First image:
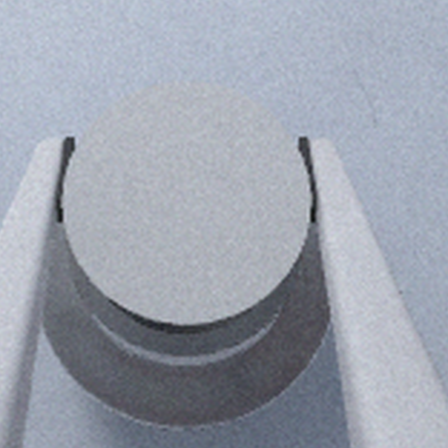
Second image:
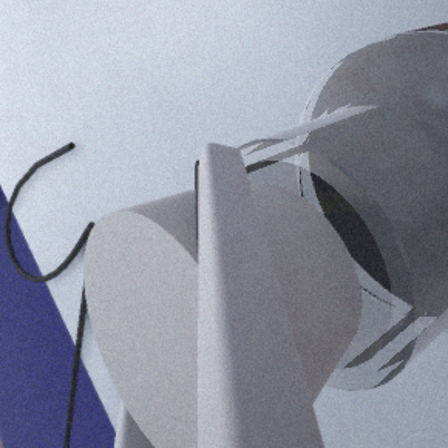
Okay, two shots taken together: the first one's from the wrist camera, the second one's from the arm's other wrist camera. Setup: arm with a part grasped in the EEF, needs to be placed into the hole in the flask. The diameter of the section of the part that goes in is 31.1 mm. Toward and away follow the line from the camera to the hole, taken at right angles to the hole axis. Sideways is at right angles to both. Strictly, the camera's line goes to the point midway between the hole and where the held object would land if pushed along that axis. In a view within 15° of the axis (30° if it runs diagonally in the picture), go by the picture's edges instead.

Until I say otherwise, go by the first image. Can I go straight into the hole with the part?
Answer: Yes. It's lined up and straight, so guide it straight in.
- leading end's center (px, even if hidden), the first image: (186, 230)
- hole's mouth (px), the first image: (185, 233)
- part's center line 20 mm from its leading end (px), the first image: (186, 204)
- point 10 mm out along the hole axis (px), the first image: (185, 221)
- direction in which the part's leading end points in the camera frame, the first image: [0.00, 0.30, 0.96]
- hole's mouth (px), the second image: (292, 262)
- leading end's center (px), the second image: (282, 267)
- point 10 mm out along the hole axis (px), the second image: (247, 288)
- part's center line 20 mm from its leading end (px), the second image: (182, 326)
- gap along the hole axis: 2.4 mm
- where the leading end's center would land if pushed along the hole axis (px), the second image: (292, 262)
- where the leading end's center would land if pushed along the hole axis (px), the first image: (186, 233)
